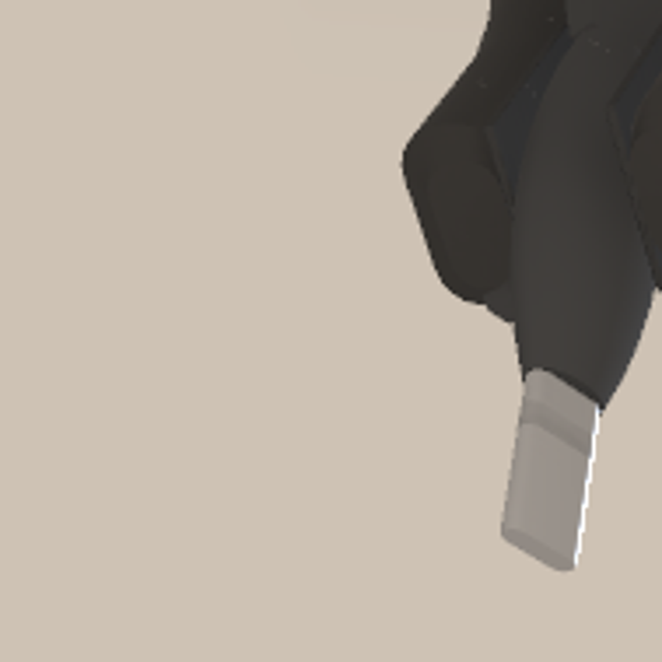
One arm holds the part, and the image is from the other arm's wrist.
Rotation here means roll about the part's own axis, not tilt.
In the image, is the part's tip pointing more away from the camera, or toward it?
toward
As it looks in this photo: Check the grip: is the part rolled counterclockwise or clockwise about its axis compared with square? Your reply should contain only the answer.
counterclockwise
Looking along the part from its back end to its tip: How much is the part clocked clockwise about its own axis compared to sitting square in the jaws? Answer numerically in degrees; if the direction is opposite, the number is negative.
+26
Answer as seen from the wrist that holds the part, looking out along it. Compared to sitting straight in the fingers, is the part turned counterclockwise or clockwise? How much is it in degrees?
26 deg clockwise
